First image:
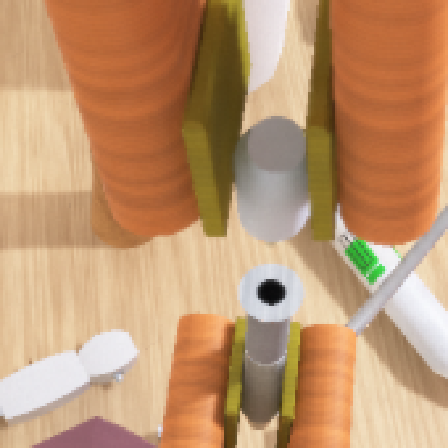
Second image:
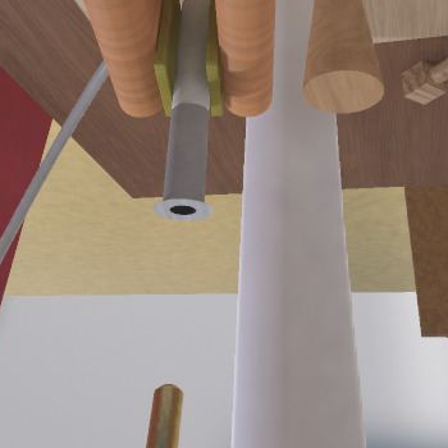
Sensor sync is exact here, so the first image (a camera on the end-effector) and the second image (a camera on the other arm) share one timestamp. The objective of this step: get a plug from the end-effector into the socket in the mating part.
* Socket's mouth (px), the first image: (271, 292)
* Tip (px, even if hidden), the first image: (271, 232)
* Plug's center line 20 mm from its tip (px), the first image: (273, 204)
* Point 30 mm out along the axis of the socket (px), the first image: (281, 189)
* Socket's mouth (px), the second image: (183, 210)
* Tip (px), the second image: (169, 389)
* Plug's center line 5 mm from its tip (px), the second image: (164, 429)
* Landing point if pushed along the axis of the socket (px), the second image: (183, 198)
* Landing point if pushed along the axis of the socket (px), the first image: (263, 321)
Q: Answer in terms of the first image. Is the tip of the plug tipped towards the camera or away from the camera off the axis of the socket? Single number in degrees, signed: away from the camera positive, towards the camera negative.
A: +21
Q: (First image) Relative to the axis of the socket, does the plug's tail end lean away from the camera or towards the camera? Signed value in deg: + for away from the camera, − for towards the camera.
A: -21
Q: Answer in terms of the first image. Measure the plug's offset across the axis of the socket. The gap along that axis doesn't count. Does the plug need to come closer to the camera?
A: No.
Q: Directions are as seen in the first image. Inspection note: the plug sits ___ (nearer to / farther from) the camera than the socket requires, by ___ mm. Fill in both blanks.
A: Nearer to, 5.0 mm
